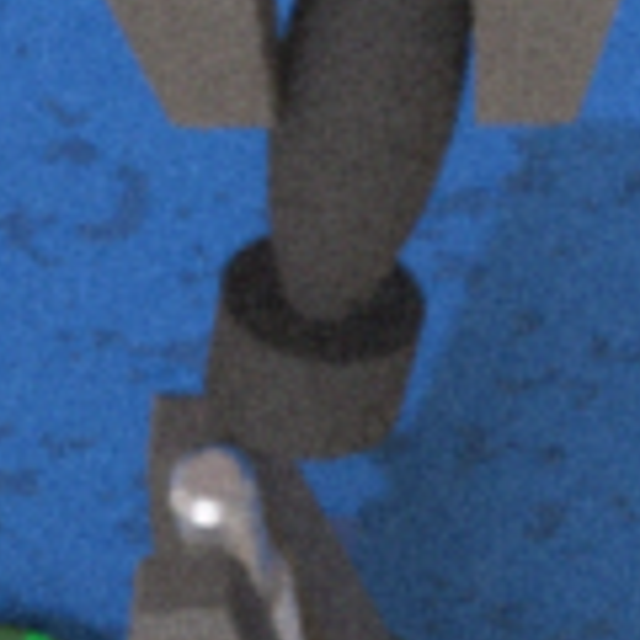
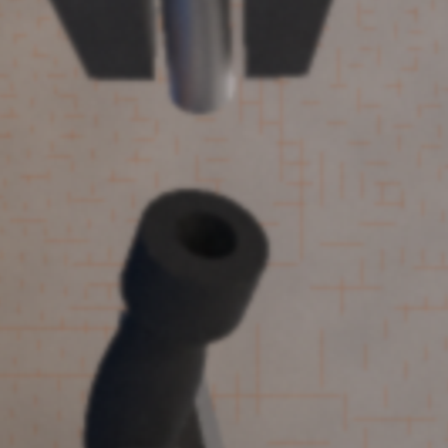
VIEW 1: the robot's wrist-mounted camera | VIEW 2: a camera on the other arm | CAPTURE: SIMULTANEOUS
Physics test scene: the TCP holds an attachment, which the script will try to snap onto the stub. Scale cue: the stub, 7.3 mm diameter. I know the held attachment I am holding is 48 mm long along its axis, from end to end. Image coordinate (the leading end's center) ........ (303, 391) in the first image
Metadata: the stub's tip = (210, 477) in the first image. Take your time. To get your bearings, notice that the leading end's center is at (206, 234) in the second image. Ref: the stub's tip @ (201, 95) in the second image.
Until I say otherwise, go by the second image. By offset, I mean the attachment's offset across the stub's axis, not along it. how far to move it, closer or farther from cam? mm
farther, 8.9 mm

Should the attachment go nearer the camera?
No

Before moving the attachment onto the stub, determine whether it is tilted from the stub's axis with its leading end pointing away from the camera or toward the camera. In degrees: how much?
Away, 11°

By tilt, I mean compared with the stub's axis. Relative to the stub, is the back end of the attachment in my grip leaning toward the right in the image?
No
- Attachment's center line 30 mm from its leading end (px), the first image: (369, 80)
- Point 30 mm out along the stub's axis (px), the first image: (165, 289)
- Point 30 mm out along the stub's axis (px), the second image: (210, 240)
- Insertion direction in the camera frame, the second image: [0.03, -0.66, -0.75]
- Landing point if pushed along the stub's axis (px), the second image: (201, 159)
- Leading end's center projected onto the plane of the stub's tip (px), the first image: (316, 476)

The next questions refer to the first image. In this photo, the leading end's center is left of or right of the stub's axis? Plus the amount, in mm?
Right, 8.7 mm
